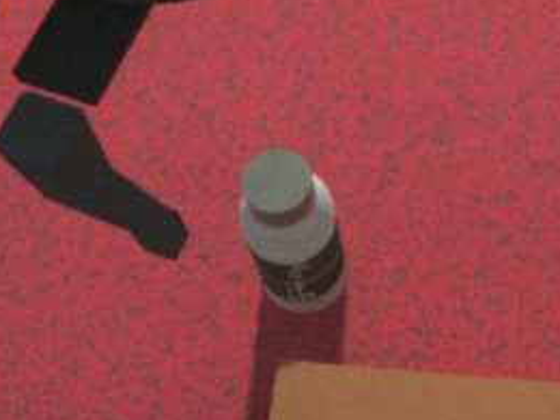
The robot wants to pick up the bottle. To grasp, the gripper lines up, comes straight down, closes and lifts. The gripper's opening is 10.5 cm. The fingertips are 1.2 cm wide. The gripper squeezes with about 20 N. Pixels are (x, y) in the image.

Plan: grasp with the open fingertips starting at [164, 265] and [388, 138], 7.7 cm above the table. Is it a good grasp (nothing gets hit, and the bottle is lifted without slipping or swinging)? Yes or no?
Yes
